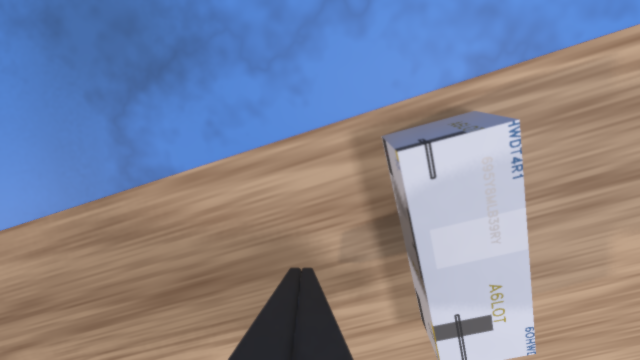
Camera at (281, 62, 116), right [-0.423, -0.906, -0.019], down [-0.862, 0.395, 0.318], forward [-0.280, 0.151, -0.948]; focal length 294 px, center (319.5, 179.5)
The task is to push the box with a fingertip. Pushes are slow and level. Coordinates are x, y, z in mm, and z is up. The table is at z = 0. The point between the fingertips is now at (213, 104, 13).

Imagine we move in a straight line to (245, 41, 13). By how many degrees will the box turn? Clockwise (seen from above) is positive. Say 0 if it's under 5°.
20
